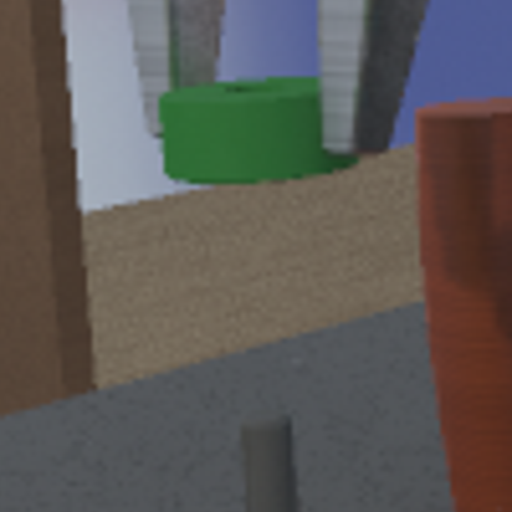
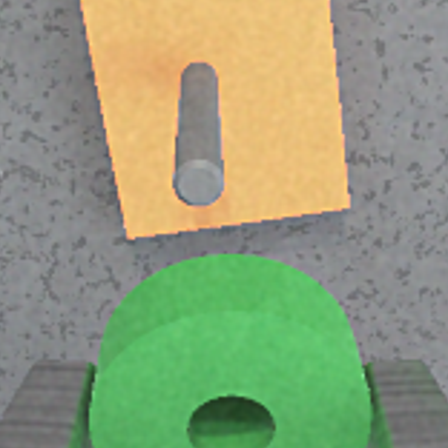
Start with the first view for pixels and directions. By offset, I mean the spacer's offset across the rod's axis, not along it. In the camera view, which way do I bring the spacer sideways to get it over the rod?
To the left
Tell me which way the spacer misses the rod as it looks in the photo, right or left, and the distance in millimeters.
Right, 2.4 millimeters
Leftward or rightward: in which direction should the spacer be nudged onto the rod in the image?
Leftward
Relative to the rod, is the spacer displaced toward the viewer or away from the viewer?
Away from the viewer
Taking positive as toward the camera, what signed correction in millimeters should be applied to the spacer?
+6.8 mm
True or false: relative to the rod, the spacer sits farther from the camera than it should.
True
